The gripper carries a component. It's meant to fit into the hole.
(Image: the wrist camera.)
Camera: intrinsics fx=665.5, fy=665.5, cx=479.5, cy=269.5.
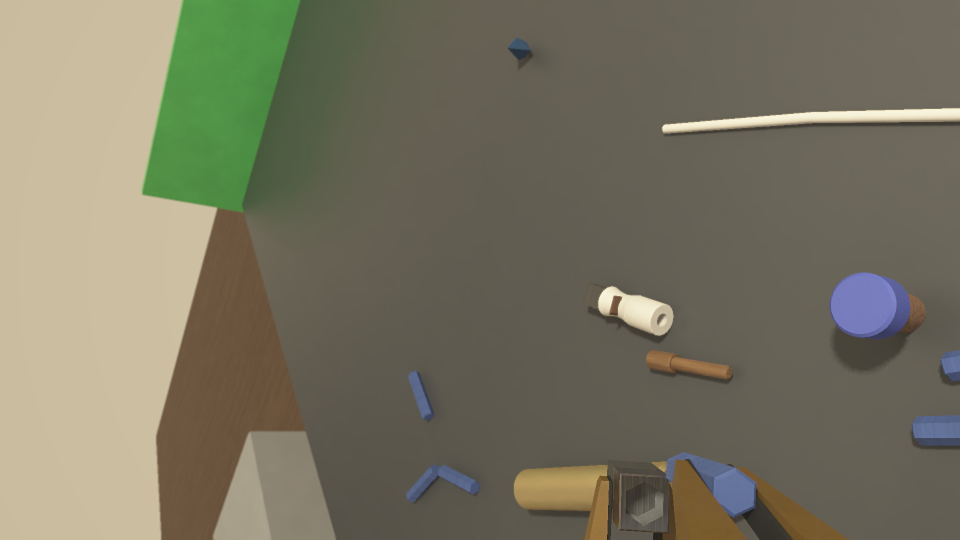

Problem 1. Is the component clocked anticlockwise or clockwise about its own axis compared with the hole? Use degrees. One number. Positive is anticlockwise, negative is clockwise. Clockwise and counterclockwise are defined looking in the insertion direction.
-4
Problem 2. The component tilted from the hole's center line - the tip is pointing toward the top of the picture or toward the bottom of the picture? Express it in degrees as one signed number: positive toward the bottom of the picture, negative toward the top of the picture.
3
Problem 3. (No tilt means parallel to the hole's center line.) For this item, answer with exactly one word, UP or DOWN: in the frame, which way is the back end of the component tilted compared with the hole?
UP
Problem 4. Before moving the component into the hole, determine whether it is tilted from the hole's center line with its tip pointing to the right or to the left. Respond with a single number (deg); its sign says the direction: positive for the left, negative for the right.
1
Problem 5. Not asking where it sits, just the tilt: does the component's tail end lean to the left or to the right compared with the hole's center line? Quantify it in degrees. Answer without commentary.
1° right
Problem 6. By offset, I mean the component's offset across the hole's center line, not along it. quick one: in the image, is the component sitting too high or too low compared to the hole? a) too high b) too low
a
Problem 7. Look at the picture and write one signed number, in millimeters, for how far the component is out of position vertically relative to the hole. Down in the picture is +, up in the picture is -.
-8 mm
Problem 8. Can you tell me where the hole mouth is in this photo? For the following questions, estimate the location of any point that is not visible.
(644, 503)
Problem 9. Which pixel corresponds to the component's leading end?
(682, 470)
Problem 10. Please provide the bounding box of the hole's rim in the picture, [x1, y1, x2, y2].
[625, 482, 663, 524]
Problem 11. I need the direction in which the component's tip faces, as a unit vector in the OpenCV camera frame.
[0.05, 0.19, 0.98]
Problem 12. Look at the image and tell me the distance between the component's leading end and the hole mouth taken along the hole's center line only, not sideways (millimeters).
0
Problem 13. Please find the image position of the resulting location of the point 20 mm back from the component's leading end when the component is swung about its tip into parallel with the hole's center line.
(704, 485)
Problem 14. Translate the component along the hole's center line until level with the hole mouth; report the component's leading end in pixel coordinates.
(681, 470)
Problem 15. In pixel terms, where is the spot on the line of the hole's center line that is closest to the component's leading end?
(644, 503)
